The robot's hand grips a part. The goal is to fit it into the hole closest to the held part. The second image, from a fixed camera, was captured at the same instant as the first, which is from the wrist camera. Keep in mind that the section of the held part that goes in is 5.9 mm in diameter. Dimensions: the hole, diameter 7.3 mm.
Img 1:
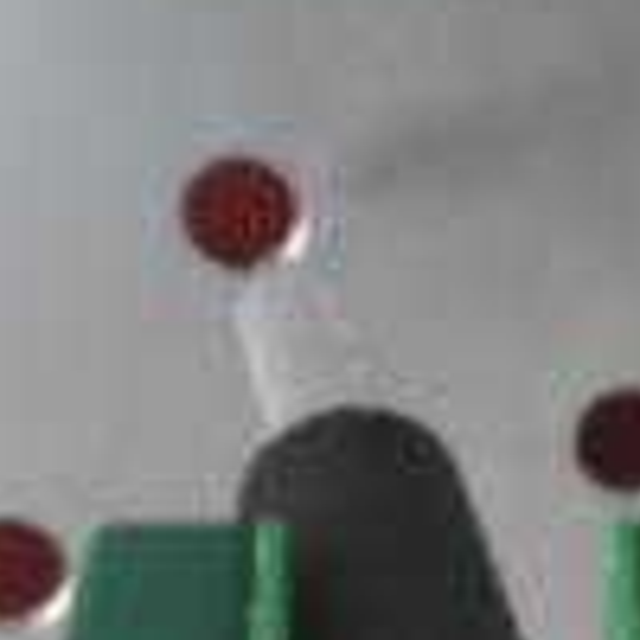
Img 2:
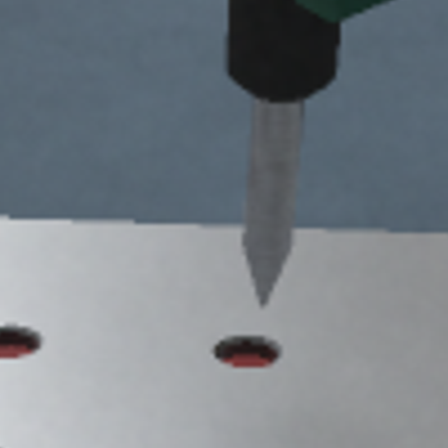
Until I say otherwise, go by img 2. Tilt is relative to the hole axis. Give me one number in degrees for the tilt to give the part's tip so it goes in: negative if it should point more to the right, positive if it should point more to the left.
-2°
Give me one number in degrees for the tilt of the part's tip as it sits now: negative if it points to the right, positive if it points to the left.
+2°
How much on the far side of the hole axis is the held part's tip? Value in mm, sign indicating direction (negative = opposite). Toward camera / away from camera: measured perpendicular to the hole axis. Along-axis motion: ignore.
-1.6
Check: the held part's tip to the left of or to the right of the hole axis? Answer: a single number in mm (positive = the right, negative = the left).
1.5
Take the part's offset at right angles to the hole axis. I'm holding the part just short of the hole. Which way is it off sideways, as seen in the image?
Right.
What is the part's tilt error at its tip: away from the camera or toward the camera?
The tip is off by 10° away from the camera.
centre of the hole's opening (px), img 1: [240, 218]
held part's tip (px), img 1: [271, 253]
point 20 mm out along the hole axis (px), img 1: [226, 341]
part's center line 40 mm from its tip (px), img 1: [371, 576]
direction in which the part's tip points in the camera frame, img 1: [-0.17, -0.49, 0.86]
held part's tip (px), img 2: [262, 304]
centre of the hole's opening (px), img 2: [248, 351]
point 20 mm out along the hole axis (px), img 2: [253, 201]
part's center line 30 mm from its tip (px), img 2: [279, 88]
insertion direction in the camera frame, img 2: [0.02, 0.85, 0.53]
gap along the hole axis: 7.3 mm
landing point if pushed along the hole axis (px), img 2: [260, 358]
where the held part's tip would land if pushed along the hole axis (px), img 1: [274, 210]
